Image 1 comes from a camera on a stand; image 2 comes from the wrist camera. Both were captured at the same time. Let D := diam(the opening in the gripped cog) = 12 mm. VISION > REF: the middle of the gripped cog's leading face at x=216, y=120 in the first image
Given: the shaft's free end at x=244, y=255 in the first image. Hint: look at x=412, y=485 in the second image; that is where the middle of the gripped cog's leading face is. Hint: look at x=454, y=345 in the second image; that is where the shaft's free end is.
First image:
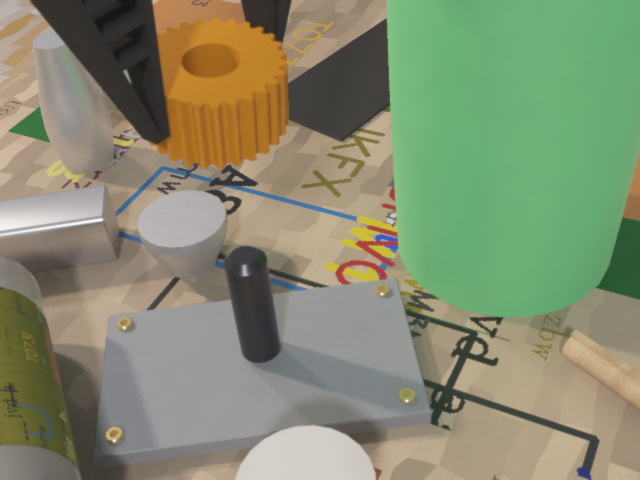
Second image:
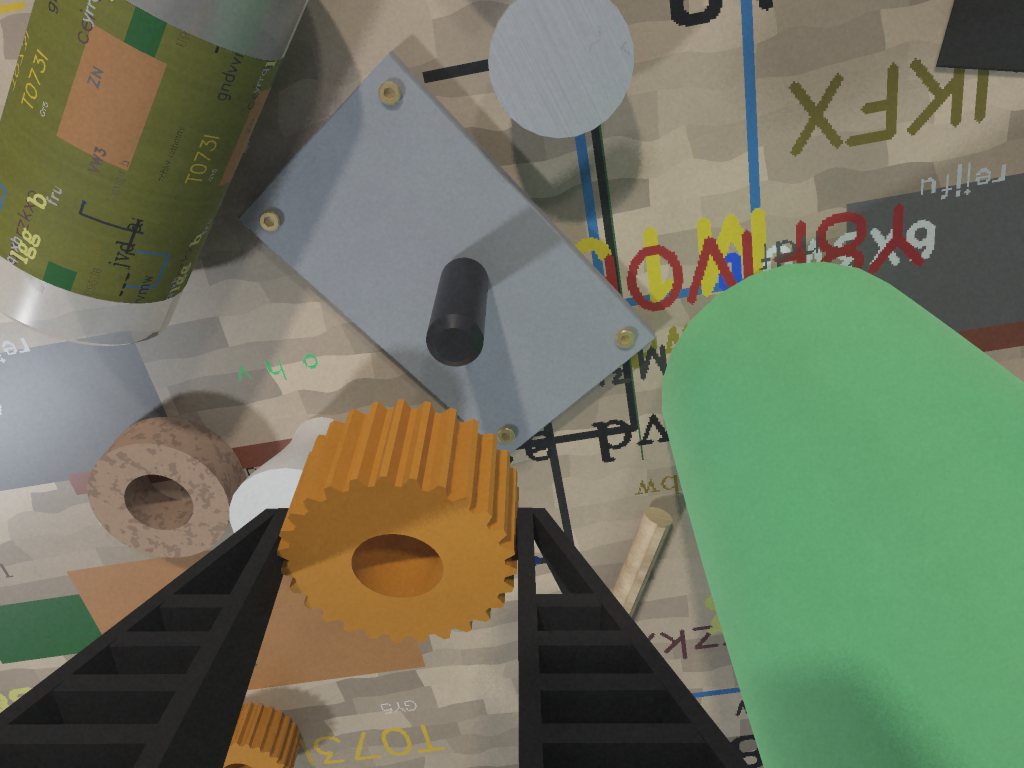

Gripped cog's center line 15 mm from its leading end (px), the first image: x=211, y=62
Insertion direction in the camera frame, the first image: [0.07, 0.75, 0.66]
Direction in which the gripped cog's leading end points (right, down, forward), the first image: [-0.02, 0.68, 0.73]
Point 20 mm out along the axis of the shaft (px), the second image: x=446, y=394
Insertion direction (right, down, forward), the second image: [0.00, -0.46, 0.89]
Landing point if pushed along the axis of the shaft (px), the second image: x=438, y=357
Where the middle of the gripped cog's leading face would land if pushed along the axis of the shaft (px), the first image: x=243, y=266
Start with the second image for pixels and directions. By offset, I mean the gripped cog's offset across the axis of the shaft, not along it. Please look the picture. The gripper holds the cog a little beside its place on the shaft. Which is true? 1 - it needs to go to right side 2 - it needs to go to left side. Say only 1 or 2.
1
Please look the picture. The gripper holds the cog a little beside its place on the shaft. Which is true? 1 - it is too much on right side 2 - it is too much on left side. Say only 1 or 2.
2
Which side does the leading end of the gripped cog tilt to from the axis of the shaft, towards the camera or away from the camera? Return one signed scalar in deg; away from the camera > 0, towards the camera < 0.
-7
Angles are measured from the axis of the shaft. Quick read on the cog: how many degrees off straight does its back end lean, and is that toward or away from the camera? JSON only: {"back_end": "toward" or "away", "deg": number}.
{"back_end": "away", "deg": 7}
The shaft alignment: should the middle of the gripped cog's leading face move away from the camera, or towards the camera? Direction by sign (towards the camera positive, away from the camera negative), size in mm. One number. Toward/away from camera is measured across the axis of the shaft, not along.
3.2
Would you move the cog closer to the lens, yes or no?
Yes
